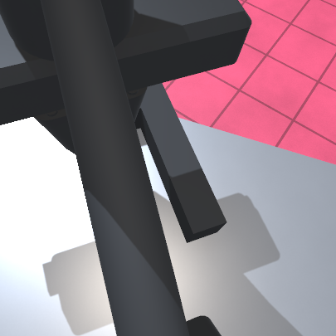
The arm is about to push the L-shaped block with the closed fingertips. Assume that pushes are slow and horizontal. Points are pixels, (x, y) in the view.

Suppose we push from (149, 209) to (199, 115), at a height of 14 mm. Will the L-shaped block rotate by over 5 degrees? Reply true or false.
true
